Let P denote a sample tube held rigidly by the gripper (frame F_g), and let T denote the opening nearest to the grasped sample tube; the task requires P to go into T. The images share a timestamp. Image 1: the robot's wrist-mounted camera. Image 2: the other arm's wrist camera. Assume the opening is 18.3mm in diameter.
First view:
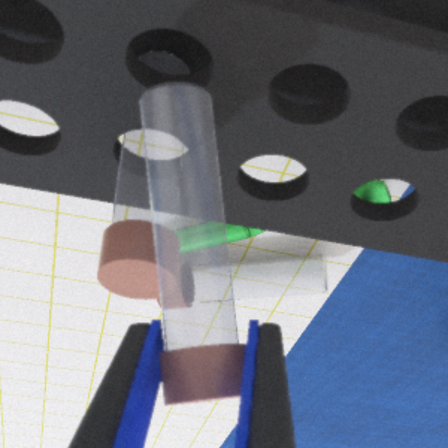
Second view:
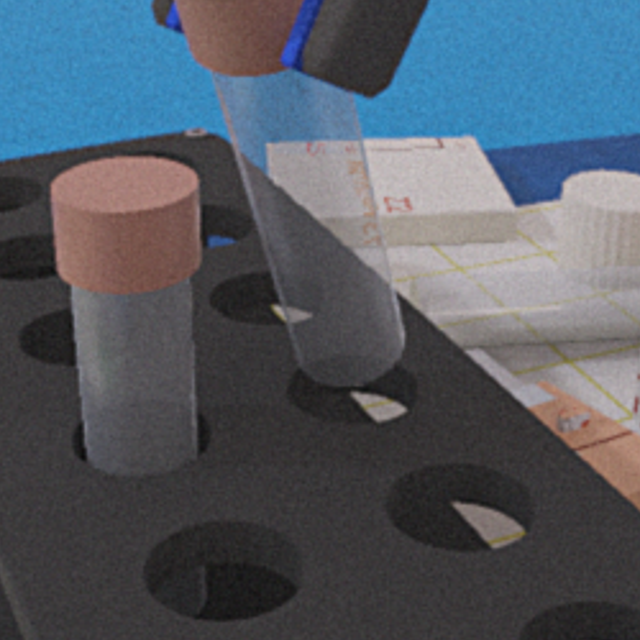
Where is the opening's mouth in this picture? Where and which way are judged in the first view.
(170, 63)

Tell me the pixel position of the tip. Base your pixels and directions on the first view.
(175, 95)

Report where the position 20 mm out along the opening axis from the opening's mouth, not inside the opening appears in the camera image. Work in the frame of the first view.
(161, 139)

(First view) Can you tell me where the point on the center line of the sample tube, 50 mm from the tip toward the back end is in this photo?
(201, 336)

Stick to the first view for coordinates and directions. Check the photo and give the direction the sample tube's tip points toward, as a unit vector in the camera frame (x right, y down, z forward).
[-0.12, -0.99, 0.09]

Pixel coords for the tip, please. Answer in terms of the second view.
(351, 349)

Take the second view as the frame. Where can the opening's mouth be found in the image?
(352, 388)

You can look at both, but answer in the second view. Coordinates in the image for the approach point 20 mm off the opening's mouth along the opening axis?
(355, 254)

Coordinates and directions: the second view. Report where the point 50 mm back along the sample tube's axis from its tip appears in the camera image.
(273, 45)

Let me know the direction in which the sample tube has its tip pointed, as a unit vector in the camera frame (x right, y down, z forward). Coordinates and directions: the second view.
[0.18, 0.65, 0.74]

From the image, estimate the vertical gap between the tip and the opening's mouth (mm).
7.2 mm

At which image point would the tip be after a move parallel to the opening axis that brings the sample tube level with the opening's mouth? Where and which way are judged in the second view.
(350, 396)

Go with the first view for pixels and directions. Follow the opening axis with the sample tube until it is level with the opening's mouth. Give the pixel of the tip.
(177, 69)

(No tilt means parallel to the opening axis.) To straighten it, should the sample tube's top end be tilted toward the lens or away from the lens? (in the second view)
Away from the lens, 20 degrees.

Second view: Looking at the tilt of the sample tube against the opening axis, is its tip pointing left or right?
Right

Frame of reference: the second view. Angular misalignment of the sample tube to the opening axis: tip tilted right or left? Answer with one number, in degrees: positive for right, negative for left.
+10

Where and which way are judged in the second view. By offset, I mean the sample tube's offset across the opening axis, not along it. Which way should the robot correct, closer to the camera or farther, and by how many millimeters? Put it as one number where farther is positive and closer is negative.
+2.1 mm

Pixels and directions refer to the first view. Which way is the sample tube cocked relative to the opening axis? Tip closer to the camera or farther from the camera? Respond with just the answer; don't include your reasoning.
Closer

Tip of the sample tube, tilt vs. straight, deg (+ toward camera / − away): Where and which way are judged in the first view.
19°
